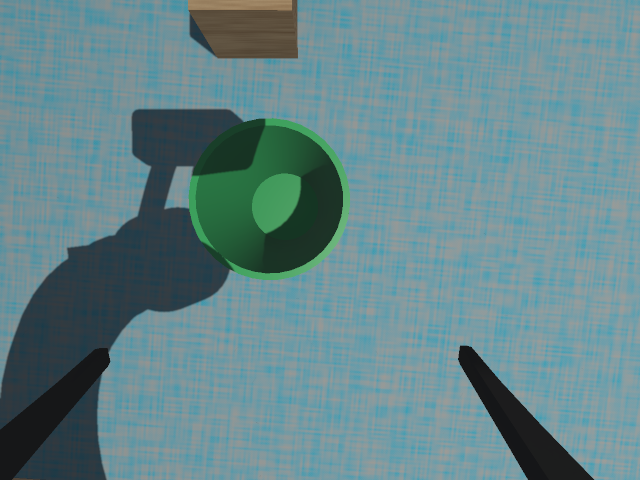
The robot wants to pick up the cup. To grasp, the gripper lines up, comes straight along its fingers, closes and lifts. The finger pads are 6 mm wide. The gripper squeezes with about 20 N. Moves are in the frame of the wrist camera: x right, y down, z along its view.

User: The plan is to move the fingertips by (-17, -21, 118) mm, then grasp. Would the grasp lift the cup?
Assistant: No

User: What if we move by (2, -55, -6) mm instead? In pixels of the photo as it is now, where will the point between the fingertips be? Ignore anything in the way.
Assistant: (288, 171)

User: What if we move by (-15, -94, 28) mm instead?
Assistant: (254, 87)
